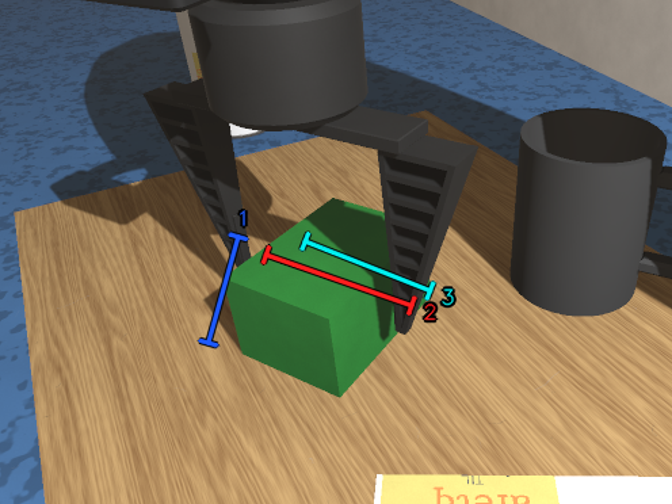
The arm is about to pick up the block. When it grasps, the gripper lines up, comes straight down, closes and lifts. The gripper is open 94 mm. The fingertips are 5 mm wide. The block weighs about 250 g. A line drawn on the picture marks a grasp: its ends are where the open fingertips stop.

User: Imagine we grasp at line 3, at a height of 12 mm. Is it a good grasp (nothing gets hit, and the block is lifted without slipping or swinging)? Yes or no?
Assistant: Yes
